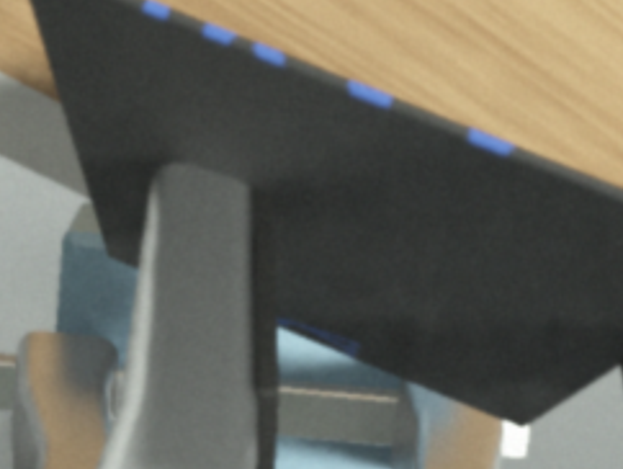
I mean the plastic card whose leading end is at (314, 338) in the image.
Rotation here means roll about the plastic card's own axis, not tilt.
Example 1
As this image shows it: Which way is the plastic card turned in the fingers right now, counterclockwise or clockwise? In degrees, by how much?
clockwise, 23°
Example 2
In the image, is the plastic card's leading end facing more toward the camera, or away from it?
away
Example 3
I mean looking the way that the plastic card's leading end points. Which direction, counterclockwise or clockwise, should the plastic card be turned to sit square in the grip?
counterclockwise
